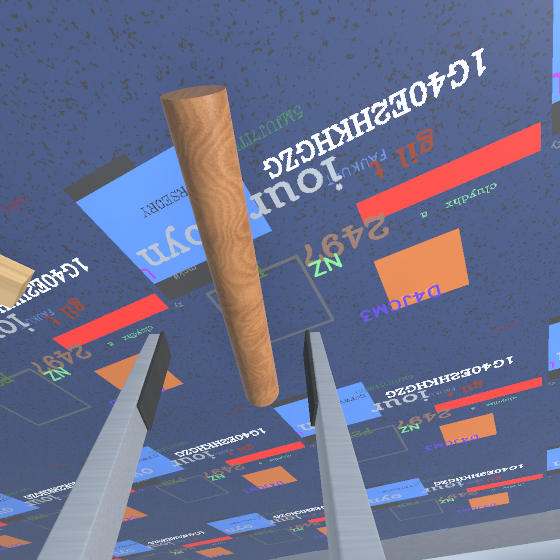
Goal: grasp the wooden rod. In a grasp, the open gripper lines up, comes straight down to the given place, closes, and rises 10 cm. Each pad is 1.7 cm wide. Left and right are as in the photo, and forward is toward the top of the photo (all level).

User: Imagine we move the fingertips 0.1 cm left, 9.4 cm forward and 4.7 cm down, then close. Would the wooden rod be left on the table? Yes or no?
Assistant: No

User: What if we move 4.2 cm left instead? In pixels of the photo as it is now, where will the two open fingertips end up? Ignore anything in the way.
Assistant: [75, 346] and [213, 344]

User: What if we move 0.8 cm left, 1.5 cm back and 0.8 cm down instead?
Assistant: [162, 351] and [285, 349]

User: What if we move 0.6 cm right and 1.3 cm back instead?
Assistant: [186, 361] and [314, 359]

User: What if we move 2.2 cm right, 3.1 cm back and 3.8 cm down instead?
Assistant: [229, 328] and [331, 327]

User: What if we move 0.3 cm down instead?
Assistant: [169, 338] and [303, 337]

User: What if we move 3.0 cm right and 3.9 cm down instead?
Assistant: [238, 288] and [351, 287]

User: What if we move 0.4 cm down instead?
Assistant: [170, 336] and [303, 334]
